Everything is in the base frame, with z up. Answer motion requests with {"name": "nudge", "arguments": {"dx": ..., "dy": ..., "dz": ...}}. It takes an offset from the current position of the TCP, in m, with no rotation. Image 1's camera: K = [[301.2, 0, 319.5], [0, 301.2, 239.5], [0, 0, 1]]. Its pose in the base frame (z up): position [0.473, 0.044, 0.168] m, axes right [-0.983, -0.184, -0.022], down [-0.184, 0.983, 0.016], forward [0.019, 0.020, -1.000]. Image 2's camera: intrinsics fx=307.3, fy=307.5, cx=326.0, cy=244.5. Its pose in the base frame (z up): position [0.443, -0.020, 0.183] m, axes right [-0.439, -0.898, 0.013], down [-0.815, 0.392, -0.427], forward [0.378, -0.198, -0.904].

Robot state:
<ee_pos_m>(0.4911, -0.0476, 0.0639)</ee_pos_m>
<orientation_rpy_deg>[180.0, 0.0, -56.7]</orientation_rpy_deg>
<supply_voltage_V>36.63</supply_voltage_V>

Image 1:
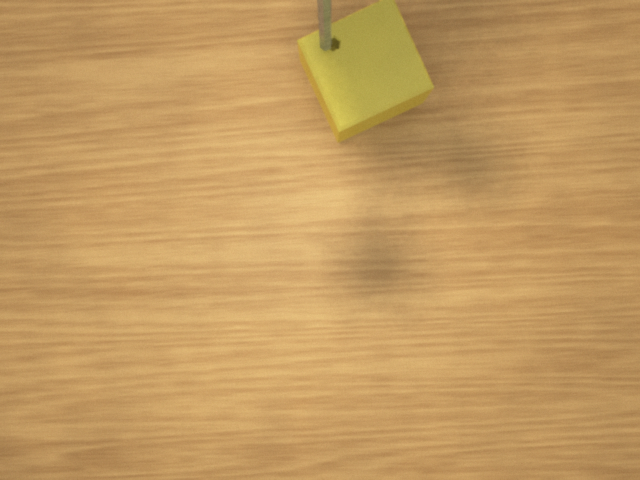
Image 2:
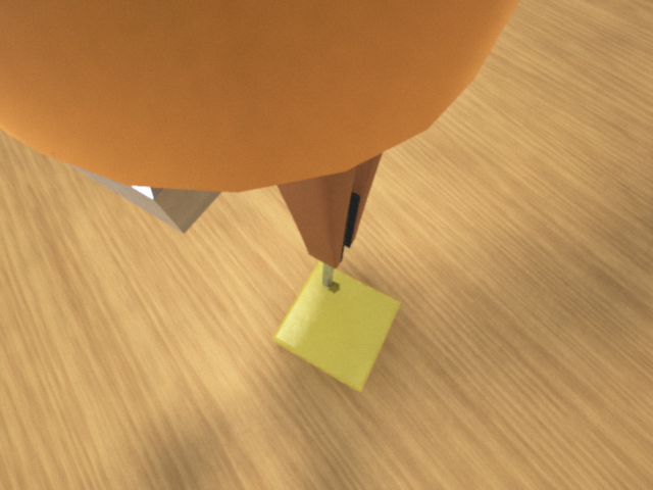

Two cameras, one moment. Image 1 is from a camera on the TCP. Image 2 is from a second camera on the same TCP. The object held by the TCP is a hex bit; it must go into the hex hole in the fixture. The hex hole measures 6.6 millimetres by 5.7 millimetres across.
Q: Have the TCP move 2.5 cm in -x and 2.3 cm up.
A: {"name": "nudge", "arguments": {"dx": -0.0250, "dy": 0.0000, "dz": 0.0230}}
